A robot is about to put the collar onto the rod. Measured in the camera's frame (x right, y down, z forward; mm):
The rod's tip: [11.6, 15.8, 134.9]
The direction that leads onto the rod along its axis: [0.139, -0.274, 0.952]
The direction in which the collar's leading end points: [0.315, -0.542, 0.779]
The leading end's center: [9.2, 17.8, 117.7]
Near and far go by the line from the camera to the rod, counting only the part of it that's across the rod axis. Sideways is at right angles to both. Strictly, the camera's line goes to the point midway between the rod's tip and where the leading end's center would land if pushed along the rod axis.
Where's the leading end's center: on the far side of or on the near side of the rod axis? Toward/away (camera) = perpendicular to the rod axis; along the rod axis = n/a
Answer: Near side
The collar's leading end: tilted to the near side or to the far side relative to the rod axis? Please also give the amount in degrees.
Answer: Near side, 19°
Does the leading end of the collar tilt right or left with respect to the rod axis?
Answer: Right
